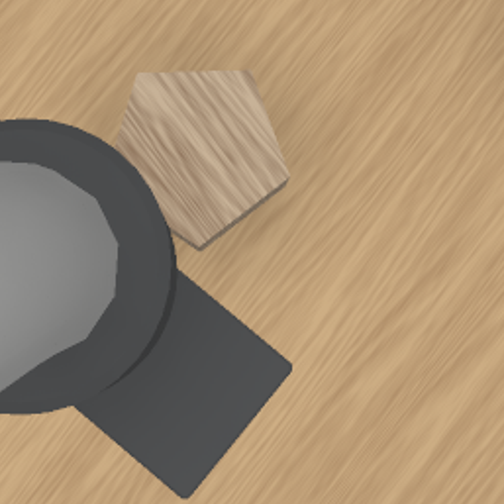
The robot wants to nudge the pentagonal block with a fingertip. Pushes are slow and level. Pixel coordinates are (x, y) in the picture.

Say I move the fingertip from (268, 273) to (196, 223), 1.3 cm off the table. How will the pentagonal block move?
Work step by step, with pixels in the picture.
In the picture, it goes mostly left.
The center of mass is at (196, 155).
The push's line passes below the center of mass.
Pushing left, below the center of mass, turns it clockwise.
Answer: It slides, and turns clockwise by about 30° (seen from above).
